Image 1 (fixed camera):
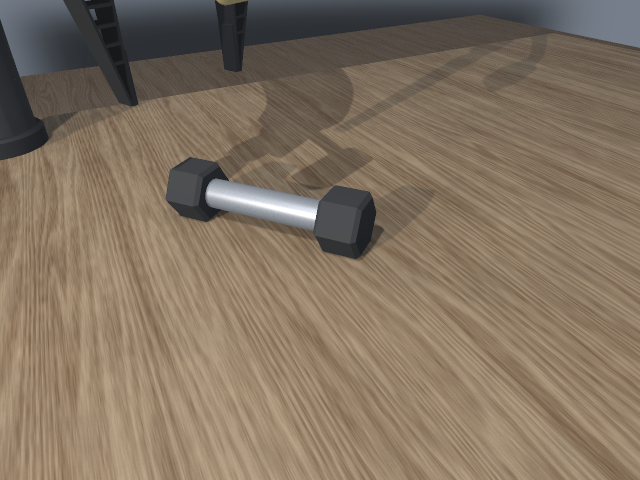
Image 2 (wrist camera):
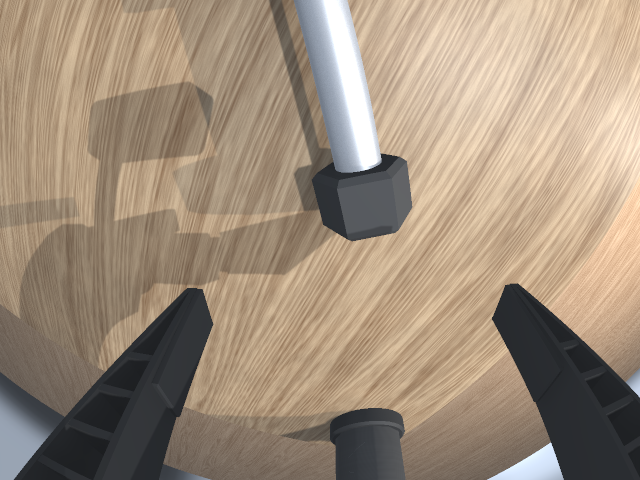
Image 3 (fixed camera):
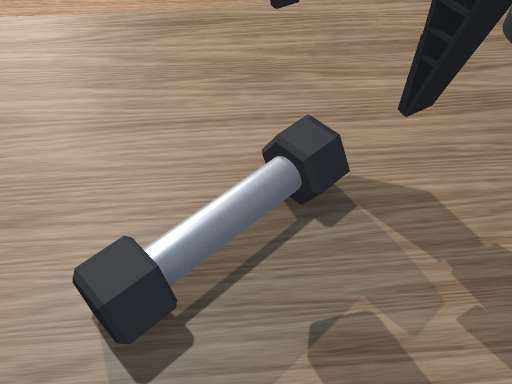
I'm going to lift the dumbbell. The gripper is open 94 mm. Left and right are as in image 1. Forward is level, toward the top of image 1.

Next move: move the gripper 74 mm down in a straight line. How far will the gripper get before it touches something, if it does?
All the way
